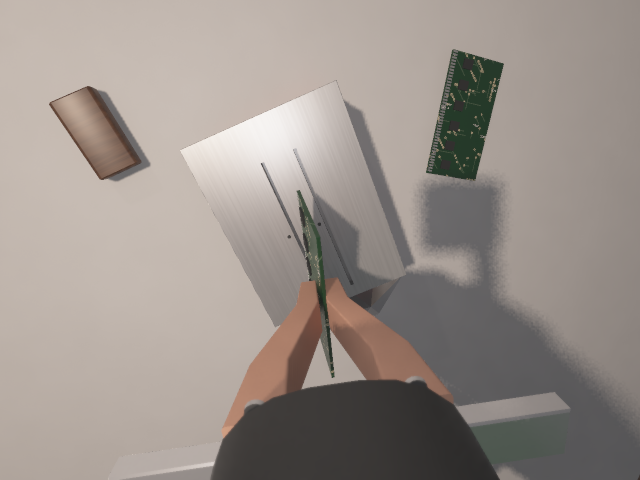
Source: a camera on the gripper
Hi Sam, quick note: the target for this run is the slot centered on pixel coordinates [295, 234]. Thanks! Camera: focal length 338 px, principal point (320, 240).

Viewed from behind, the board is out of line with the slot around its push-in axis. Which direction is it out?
Clockwise
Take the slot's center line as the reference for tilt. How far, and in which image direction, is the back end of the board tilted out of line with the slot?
9° to the right
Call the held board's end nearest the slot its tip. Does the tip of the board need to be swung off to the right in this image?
Yes.
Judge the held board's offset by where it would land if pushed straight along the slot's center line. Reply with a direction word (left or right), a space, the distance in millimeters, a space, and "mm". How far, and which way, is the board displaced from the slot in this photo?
right 6.3 mm
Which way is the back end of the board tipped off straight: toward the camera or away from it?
The back end is tipped away from the camera.
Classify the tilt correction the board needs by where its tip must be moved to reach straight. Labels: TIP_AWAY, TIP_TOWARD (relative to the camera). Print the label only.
TIP_AWAY
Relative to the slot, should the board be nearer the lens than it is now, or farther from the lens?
Nearer
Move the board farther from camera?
No
